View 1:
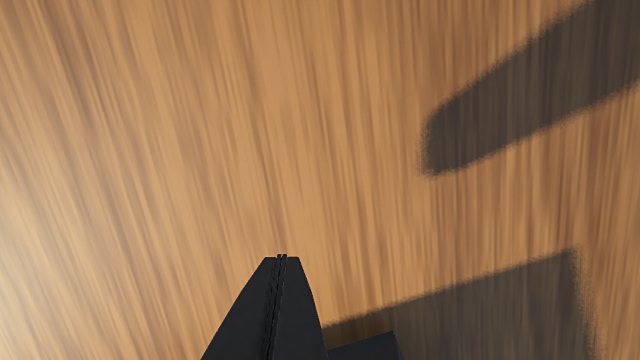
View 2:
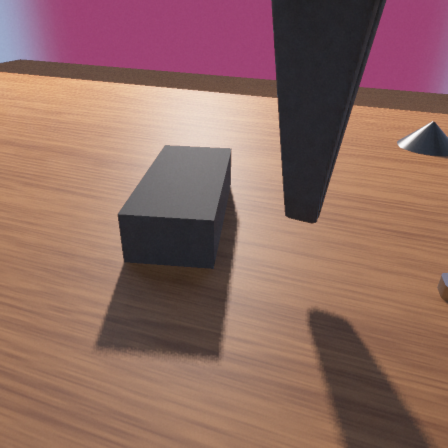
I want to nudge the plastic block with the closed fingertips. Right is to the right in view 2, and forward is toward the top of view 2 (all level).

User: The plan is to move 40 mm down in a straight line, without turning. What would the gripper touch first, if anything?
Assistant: The table
